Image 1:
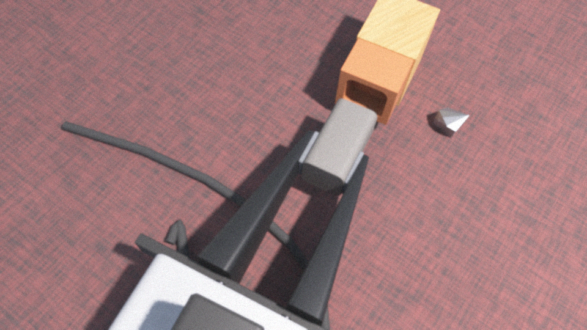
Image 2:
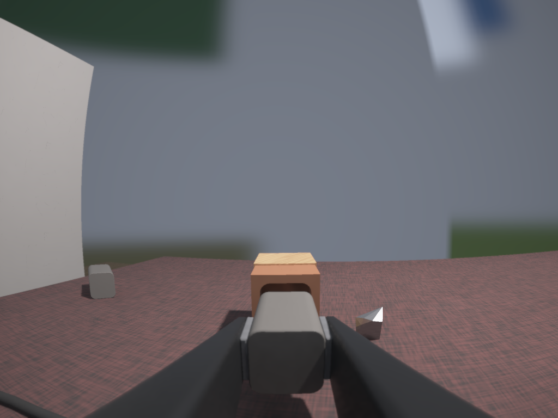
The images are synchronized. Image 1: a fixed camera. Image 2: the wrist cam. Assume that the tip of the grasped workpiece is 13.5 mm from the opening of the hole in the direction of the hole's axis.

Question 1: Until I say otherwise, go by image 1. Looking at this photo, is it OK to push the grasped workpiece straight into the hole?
Yes. It's lined up and straight, so slide it straight in.
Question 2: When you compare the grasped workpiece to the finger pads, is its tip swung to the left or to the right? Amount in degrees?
0.0 deg
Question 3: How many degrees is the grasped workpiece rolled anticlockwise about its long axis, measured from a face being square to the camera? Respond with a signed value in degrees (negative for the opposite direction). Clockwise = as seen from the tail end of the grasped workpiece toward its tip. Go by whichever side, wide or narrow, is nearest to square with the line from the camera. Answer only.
7.6
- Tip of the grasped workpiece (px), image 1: x=355, y=116
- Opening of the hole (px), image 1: x=364, y=98
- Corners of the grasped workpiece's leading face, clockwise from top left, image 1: x=338, y=95, x=378, y=113, x=371, y=135, x=334, y=118
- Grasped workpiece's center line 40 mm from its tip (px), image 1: x=326, y=171
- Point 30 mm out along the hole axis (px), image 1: x=344, y=138
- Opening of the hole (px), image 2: x=285, y=307
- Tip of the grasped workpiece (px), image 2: x=286, y=316
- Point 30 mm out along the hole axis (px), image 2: x=286, y=330
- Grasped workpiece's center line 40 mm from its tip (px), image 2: x=286, y=356
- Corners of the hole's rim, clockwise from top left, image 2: x=259, y=283, x=311, y=282, x=310, y=330, x=260, y=330
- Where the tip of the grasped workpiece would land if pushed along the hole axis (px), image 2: x=285, y=307
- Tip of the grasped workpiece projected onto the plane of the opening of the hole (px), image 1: x=364, y=98
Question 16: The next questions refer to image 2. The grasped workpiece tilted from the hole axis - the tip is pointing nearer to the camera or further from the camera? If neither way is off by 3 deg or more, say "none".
none
